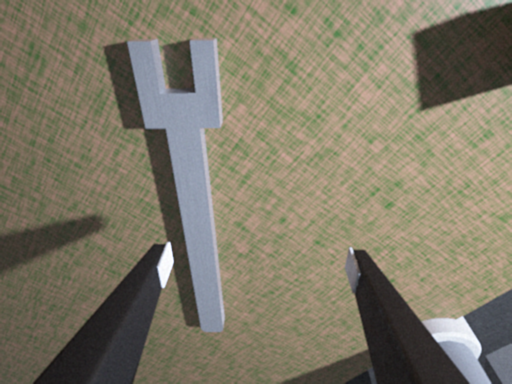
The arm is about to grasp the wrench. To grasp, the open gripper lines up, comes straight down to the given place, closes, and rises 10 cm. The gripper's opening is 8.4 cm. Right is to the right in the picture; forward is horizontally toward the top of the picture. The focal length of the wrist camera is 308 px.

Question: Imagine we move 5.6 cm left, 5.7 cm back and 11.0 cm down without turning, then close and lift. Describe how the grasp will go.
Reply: It's held firmly, and lifts cleanly.

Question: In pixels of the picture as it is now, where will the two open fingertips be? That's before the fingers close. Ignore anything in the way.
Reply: (149, 214) and (244, 216)

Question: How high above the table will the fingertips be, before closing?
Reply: 0.5 cm

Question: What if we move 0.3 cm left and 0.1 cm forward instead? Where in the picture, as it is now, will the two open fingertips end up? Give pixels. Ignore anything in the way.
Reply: (164, 250) and (340, 255)

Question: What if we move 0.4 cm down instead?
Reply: (173, 246) and (344, 251)

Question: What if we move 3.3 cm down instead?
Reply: (186, 212) and (333, 216)

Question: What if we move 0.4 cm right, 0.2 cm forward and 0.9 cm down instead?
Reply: (184, 237) and (351, 242)
